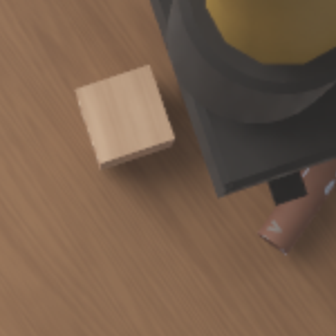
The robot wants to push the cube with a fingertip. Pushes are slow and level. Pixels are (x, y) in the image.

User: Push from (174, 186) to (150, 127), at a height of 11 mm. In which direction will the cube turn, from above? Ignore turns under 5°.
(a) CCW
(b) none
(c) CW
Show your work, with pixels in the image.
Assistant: In the image, it goes mostly up.
The center of mass is at (124, 118).
The push's line passes right of the center of mass.
Pushing up, right of the center of mass, turns it counterclockwise.
Answer: a
